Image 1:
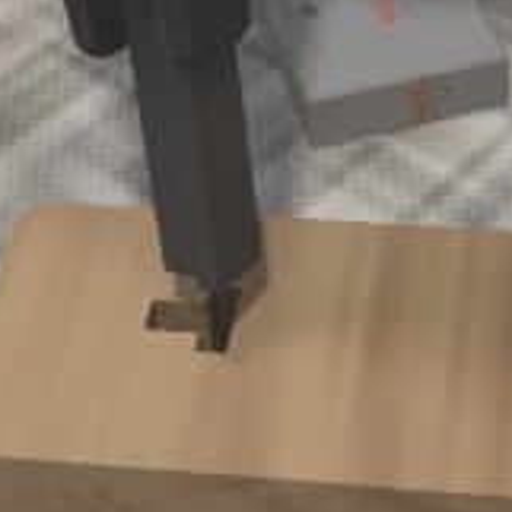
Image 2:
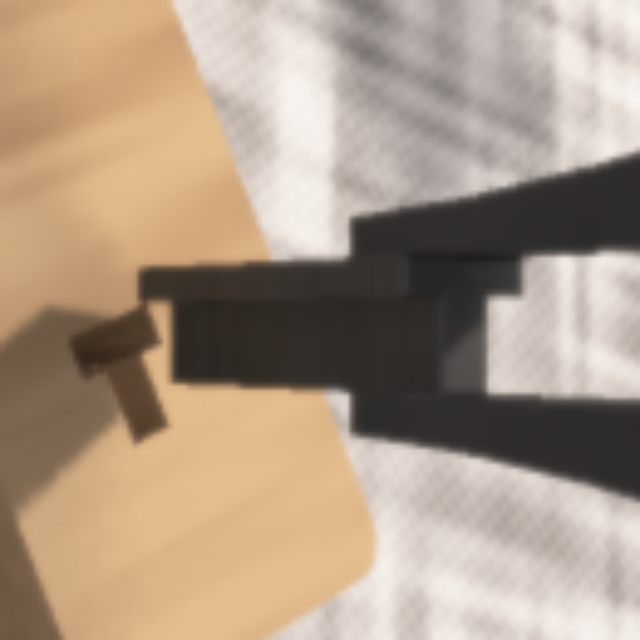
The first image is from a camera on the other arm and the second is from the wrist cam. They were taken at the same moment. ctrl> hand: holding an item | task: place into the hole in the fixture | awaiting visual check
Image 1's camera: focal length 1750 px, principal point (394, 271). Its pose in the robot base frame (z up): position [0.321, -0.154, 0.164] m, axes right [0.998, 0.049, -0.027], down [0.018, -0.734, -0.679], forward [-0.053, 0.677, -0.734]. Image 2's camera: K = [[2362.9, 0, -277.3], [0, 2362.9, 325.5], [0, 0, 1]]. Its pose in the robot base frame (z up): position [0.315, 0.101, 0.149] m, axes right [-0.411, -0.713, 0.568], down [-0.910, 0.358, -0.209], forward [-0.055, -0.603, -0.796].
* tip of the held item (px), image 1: (207, 271)
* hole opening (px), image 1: (191, 317)
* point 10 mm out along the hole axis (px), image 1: (180, 254)
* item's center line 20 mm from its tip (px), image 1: (181, 94)
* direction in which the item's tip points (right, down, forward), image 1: [0.08, 0.89, 0.44]
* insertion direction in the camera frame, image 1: [0.03, 0.68, 0.73]
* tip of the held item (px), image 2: (189, 326)
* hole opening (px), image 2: (130, 378)
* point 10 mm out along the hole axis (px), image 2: (226, 352)
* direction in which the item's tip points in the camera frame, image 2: [-0.31, 0.00, 0.95]
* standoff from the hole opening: 7.6 mm
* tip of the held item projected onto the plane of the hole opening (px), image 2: (117, 346)
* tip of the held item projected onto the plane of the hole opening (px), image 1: (215, 318)

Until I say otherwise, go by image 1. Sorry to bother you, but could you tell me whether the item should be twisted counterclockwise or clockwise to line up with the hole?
Counterclockwise

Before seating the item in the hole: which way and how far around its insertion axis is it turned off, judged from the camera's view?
clockwise 19°

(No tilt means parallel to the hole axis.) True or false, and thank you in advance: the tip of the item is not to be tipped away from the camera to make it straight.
False

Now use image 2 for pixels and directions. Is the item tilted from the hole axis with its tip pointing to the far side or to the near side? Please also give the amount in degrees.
far side, 20°

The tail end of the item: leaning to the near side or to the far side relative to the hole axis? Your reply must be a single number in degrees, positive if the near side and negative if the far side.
+20
